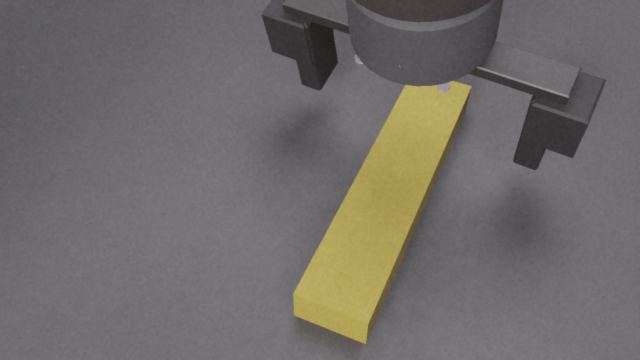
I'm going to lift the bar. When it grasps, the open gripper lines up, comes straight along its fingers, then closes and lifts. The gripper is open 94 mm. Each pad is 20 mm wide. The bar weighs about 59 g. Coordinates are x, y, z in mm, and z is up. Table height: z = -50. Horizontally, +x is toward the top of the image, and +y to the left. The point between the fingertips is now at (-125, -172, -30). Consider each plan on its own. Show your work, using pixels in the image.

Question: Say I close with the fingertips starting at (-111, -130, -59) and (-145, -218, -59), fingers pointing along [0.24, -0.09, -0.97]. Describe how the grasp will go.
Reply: Open fingertips: (328, 132) and (514, 182)
Their height above the table: -9 mm
Way in: a finger hits the table at (303, 131).
Answer: A finger hits the table on the way in.

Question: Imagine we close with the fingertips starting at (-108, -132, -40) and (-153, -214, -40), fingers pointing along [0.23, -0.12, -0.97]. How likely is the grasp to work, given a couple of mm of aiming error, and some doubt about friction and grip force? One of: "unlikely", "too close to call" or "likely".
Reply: Open fingertips: (330, 100) and (518, 170)
Their height above the table: 10 mm
Way in: clear.
The fingers overlap it by 9 mm from their tips.
Width at the pads: 30 mm
Once gripped, the pads press on it head-on.
Weight: about 59 g
Center of mass: (393, 187)
The pads can hold that.
Answer: likely
